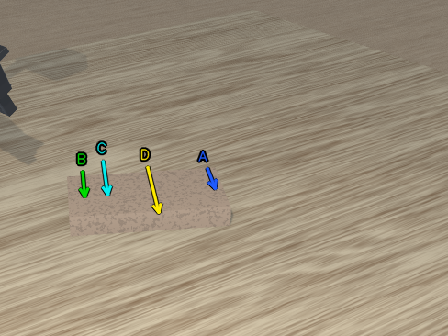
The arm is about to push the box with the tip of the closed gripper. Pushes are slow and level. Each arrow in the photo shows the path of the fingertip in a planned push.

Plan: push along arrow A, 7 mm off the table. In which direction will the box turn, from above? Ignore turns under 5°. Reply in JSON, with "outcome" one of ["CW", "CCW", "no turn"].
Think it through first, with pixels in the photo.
The push goes from (207, 168) to (215, 188).
In the photo, it goes mostly down.
The center of mass is at (146, 200).
The push's line passes right of the center of mass.
Pushing down, right of the center of mass, turns it clockwise.
Answer: {"outcome": "CW"}
